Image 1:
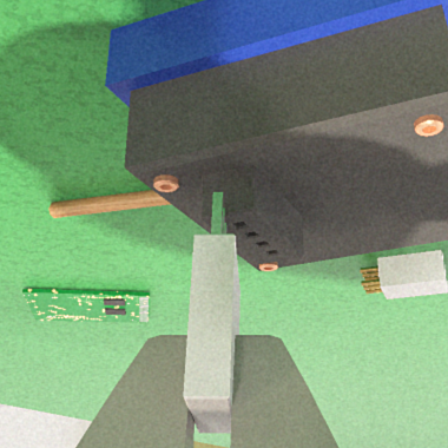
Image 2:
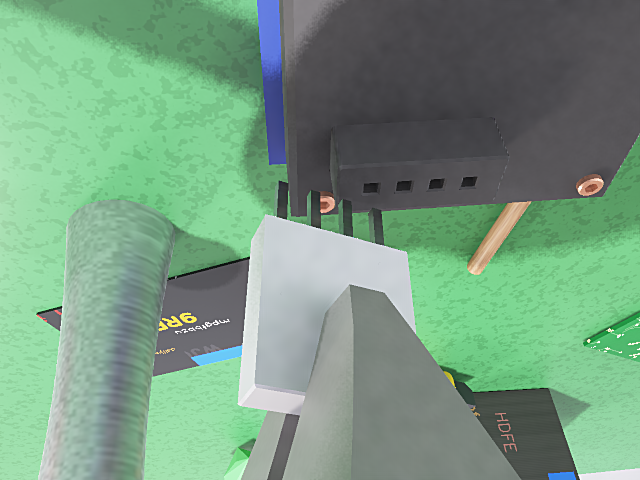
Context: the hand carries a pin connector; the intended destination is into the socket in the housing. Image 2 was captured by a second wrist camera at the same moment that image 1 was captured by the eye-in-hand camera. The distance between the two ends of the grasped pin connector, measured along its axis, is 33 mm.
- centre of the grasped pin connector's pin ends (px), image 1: (221, 217)
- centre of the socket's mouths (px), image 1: (256, 240)
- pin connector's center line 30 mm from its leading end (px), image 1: (213, 395)
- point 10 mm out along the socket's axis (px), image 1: (257, 291)
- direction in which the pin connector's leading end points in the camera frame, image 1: [0.00, -0.85, 0.53]
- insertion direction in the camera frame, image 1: [-0.03, -0.89, 0.45]
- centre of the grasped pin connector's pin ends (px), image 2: (329, 198)
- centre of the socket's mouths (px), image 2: (420, 186)
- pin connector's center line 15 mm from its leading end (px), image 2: (330, 282)
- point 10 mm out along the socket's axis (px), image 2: (434, 238)
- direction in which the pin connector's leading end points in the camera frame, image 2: [0.00, -0.80, 0.60]
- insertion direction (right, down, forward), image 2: [-0.10, -0.80, 0.59]
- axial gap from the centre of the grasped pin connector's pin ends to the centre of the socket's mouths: 1 mm
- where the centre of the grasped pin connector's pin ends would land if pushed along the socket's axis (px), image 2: (328, 194)
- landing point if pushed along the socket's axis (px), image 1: (221, 212)

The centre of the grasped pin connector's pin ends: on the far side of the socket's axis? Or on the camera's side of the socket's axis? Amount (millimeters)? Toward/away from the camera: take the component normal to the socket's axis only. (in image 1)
camera's side, 13 mm

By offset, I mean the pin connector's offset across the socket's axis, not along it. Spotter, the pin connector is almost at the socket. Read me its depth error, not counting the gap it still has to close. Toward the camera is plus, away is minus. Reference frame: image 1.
+13 mm

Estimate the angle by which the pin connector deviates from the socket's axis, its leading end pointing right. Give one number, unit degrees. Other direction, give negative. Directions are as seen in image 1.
2

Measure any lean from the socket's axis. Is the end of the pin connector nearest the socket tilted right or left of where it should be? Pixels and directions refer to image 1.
right

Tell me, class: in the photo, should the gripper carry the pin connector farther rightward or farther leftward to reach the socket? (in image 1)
It should carry it farther rightward.

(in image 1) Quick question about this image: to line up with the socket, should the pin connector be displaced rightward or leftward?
It should be displaced rightward.

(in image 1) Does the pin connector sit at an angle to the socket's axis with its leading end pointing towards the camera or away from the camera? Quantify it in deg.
away, 5 degrees

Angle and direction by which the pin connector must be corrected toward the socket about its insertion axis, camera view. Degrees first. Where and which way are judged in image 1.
22° counterclockwise

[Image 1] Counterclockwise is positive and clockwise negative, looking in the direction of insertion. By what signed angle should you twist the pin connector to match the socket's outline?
+22°
